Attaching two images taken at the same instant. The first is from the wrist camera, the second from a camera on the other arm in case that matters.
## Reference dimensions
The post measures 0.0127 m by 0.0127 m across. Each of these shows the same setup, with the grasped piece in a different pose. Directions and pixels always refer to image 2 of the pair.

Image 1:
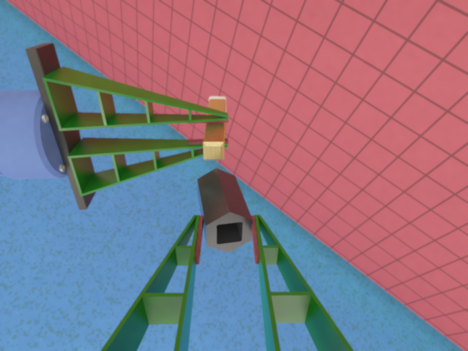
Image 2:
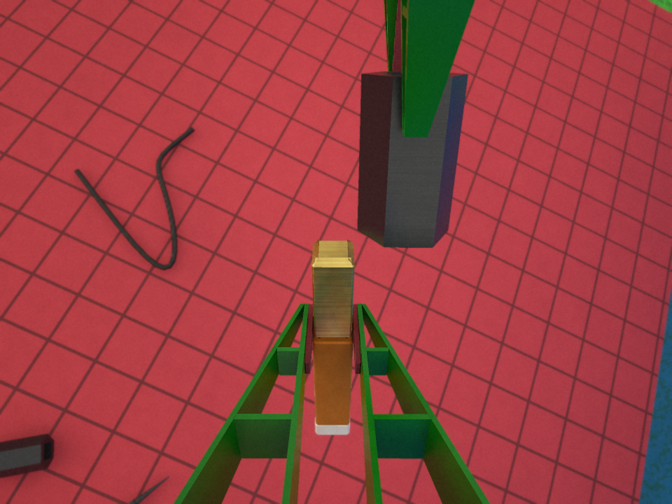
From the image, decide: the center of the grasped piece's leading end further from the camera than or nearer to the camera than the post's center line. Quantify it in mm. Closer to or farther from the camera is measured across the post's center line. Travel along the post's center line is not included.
3 mm further
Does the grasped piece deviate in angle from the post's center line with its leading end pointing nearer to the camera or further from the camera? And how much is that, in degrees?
10° nearer
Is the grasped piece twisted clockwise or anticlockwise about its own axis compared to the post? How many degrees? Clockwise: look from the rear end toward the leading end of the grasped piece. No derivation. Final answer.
1° clockwise
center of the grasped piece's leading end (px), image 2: (402, 231)
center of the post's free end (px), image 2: (333, 248)
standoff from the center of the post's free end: 6 mm

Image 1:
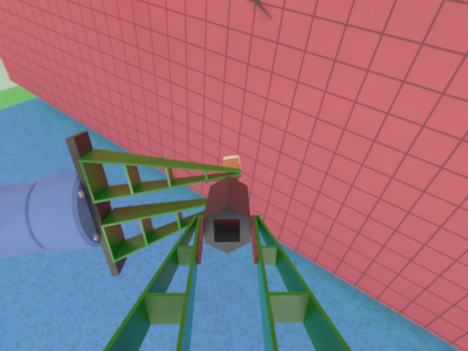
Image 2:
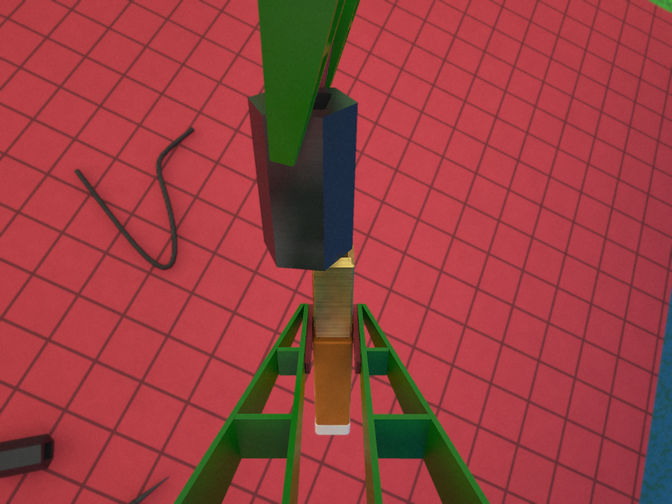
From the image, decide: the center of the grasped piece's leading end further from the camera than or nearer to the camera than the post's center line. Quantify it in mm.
1 mm further
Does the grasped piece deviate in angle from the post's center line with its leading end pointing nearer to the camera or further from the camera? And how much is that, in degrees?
0°
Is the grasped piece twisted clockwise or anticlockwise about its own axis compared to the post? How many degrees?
7° clockwise
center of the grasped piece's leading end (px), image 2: (307, 245)
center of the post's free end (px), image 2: (333, 248)
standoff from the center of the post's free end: 1 mm

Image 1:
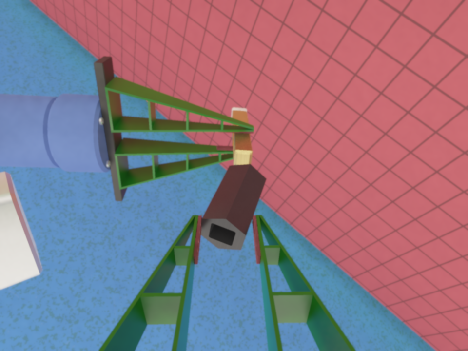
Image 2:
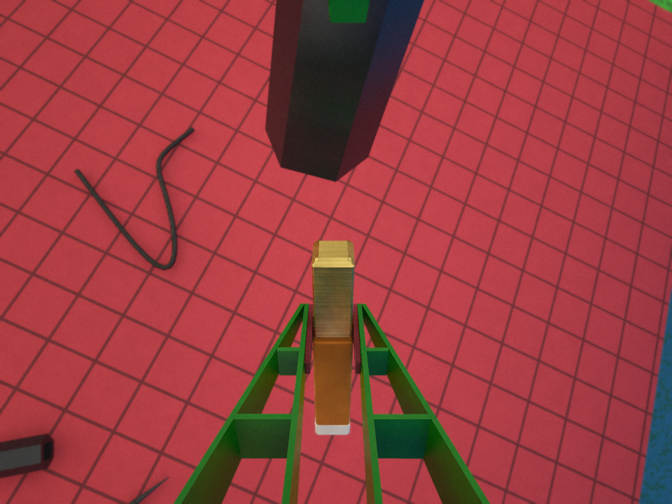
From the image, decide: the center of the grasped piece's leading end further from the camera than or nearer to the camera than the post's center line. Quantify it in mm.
0 mm
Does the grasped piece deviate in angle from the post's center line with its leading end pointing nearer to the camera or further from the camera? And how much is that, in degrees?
19° further
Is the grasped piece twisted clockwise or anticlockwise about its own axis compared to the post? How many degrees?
7° clockwise
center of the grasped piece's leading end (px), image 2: (316, 144)
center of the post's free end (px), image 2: (333, 248)
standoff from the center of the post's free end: 33 mm
